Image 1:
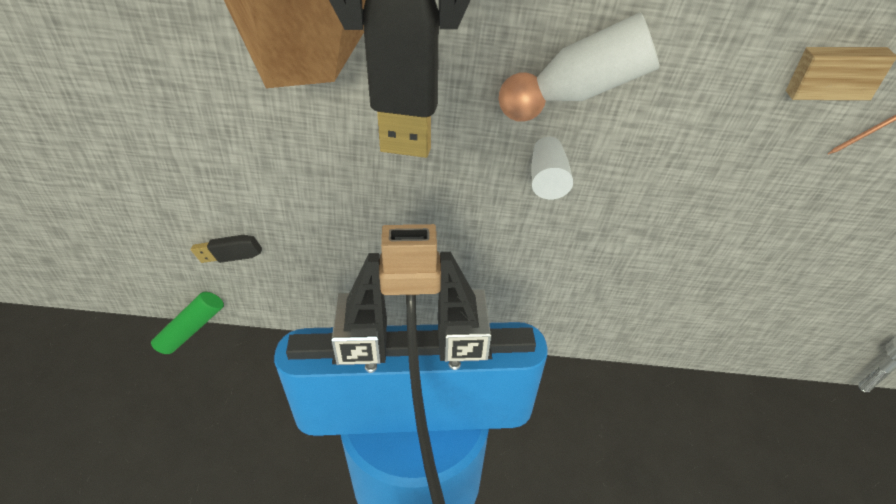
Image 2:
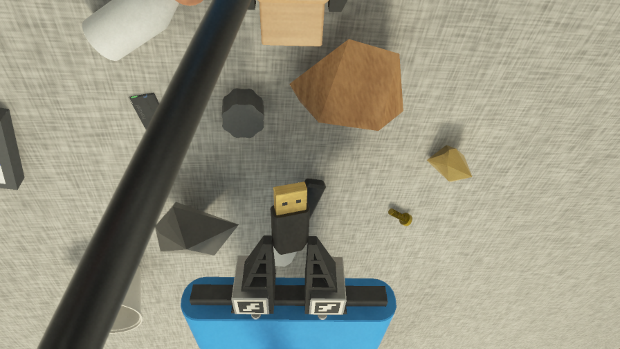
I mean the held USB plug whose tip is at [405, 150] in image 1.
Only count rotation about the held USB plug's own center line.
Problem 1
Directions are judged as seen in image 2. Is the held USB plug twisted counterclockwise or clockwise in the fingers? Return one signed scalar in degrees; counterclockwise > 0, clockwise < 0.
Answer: 15
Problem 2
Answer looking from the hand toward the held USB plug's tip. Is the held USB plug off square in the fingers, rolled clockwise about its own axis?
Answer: yes
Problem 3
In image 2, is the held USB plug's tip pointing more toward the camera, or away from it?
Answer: toward
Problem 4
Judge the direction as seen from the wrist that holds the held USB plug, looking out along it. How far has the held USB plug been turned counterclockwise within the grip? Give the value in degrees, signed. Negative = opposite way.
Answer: -15
